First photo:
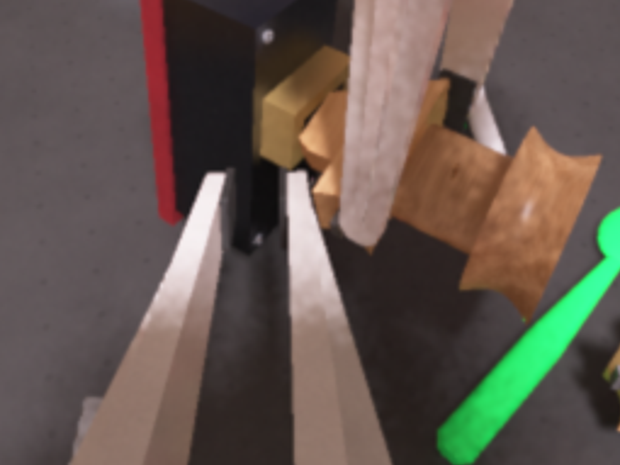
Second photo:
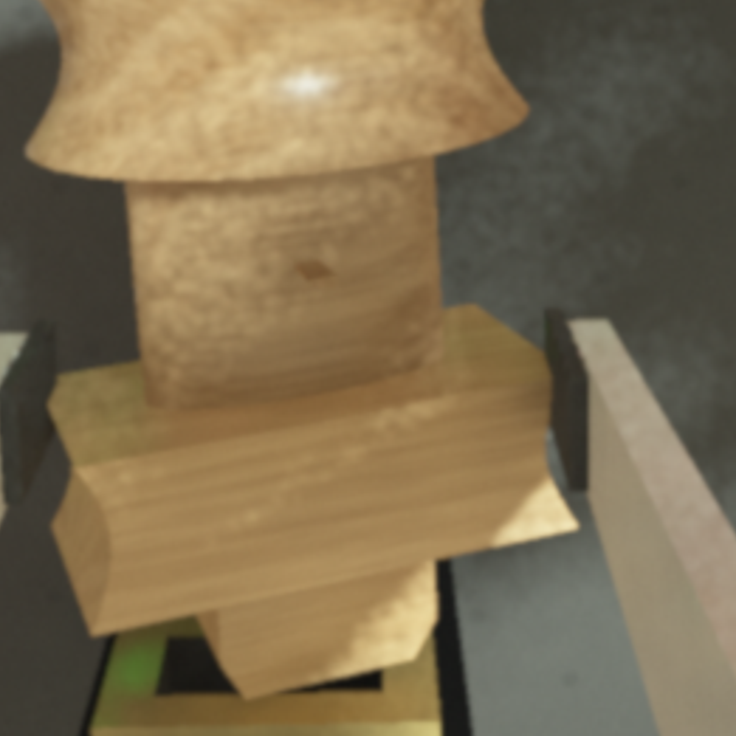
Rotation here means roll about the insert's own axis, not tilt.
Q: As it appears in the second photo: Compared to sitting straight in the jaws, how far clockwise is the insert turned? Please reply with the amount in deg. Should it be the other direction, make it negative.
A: -19
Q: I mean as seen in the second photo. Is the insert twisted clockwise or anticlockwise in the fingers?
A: Anticlockwise
